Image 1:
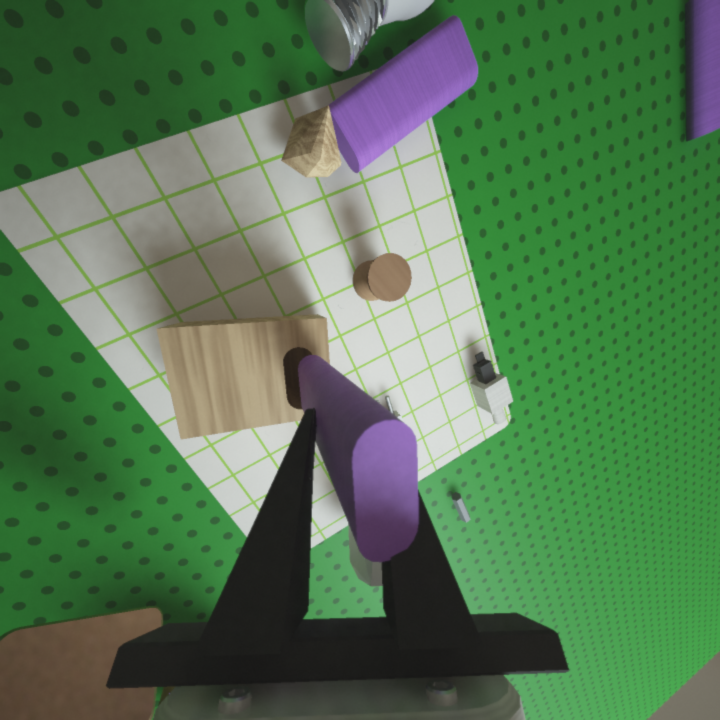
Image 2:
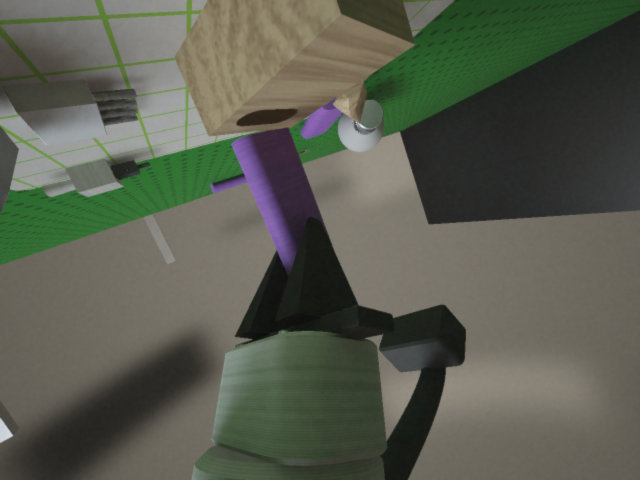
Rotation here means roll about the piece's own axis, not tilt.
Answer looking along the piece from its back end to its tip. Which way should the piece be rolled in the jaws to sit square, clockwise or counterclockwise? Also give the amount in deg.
Clockwise, 3 deg
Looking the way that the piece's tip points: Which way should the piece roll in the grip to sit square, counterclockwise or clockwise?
Clockwise
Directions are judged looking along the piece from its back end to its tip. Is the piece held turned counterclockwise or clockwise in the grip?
Counterclockwise
